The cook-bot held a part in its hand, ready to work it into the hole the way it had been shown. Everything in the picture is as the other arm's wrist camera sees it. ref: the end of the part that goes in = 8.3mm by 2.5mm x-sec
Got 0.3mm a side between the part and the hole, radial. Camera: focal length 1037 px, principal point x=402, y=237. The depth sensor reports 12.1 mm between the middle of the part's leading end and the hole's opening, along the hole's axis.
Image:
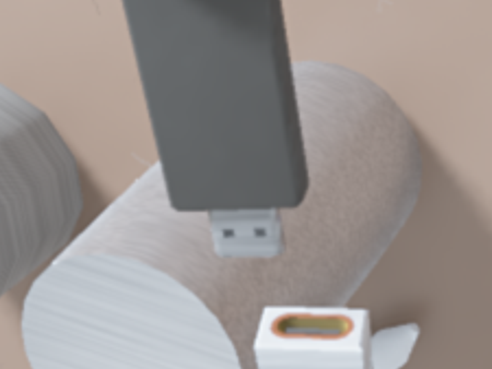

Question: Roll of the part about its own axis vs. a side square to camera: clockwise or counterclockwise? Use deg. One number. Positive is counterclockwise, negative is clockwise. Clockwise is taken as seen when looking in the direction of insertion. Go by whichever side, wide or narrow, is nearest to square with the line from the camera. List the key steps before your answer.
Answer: Across its leading end, its midline runs from x=217, y=252 to x=286, y=251
Square to the camera, that would run from x=216, y=258 to x=286, y=245
So it's rolled about 18° clockwise
Answer: -18
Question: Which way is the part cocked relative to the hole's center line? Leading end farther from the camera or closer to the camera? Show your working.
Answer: If it were straight, the part would be seen about 51° from end-on
It's seen about 60° from end-on
Its tail end leans 60 - 51 = 9° farther from the camera, so its leading end points closer to the camera
Answer: Closer
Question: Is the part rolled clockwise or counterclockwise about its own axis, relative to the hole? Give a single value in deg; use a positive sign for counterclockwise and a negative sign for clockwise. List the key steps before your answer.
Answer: Across its leading end, its midline runs from x=217, y=252 to x=286, y=251
Matched to the hole, that would run from x=217, y=252 to x=286, y=251
So it's rolled about 0°
Answer: 0
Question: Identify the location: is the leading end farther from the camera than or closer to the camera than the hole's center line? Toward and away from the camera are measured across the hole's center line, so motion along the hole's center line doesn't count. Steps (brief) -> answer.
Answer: Leading end at x=251, y=252, hole at x=312, y=326
Gap along the axis ≈ 12.1 mm
Pushed straight in, it lands at x=265, y=327
Its miss has a component of 6.5 px farther from the camera
Scale that way ≈ 5.57 px/mm
Offset = 6.5 / 5.57 = 1.2 mm
Answer: Farther
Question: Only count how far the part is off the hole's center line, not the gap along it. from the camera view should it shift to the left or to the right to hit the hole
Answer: to the right
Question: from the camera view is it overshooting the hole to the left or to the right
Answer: to the left
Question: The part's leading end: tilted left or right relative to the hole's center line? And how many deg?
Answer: Right, 1°
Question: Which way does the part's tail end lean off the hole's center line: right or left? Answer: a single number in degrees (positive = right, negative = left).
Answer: -1
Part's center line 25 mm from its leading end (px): x=211, y=46
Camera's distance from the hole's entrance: 12.8 cm
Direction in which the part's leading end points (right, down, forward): [0.09, 0.85, 0.51]
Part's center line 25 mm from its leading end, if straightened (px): x=217, y=60
